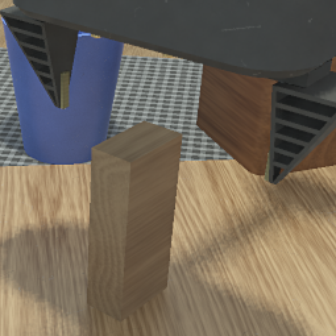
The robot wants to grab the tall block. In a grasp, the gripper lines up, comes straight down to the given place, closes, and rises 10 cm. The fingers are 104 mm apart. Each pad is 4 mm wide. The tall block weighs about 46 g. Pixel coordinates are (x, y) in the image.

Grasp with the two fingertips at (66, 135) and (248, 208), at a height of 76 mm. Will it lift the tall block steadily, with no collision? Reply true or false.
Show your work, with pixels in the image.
Way in: clear.
The fingers overlap it by 12 mm from their tips.
Width at the pads: 22 mm
Once gripped, the pads press on it head-on.
Weight: about 46 g
Center of mass: (132, 223), 2 mm horizontally from the middle of where it's gripped
The pads can hold that.
Answer: true
